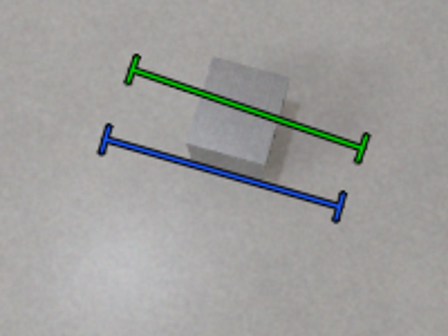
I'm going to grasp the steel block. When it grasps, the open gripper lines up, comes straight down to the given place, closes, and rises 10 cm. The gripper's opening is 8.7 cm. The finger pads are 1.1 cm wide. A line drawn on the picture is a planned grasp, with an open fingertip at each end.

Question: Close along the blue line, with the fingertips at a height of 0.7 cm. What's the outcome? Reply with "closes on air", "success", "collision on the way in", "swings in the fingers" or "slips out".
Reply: success
